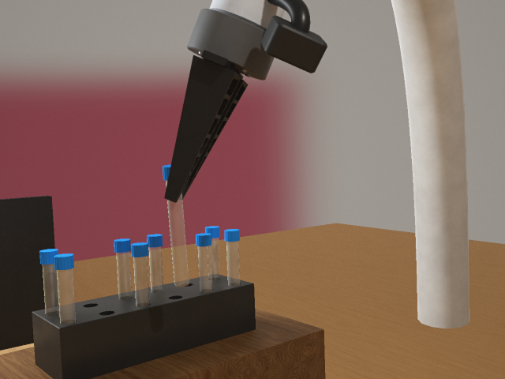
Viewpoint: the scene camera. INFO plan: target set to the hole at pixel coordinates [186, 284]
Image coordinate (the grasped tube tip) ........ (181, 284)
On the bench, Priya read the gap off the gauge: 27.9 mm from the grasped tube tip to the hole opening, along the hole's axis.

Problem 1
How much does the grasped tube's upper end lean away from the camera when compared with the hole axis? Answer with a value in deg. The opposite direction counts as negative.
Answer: -7.2
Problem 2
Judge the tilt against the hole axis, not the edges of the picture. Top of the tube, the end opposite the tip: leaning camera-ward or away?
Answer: Camera-ward
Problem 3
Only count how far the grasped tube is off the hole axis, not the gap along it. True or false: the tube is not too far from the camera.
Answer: True
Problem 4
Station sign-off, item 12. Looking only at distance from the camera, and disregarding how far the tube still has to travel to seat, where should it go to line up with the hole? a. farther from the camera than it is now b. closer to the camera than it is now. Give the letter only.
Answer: a
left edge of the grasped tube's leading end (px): (175, 285)
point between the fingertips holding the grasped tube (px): (173, 198)
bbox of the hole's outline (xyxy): [180, 283, 193, 286]
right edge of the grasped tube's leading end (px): (188, 284)
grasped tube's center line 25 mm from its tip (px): (179, 257)
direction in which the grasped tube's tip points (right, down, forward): [0.05, 0.98, 0.20]
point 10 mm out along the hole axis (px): (186, 275)
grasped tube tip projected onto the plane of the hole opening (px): (183, 315)
